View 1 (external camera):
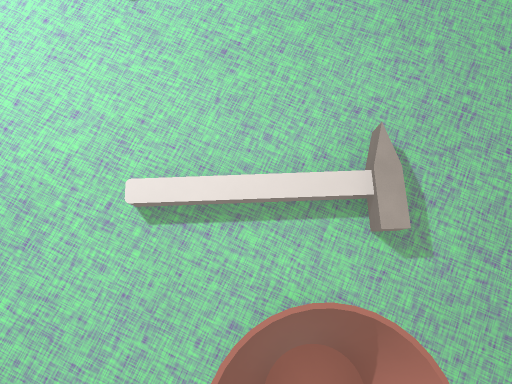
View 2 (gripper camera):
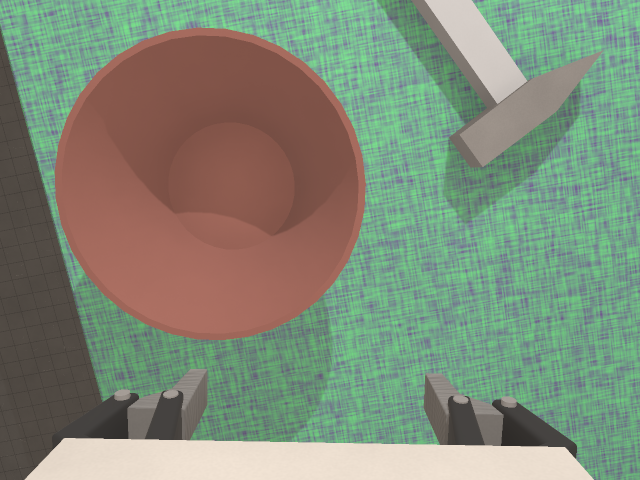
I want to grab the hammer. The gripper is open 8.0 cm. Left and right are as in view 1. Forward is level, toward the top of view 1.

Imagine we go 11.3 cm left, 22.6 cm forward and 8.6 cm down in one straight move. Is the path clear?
Yes
